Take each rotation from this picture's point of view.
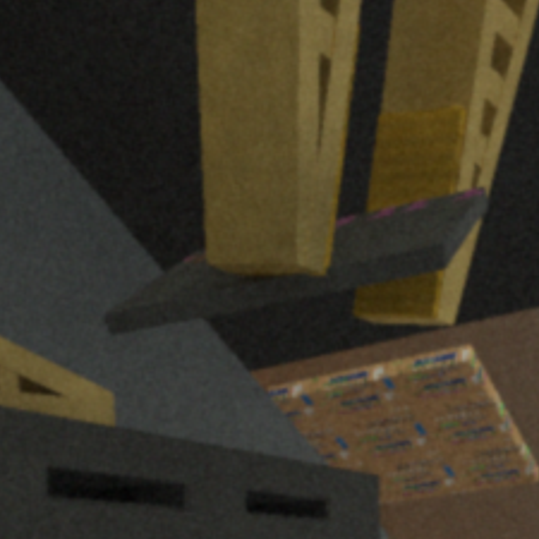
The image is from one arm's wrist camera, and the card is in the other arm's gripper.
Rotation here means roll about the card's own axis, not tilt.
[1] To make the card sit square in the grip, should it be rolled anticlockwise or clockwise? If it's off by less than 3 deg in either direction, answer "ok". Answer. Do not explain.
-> Clockwise
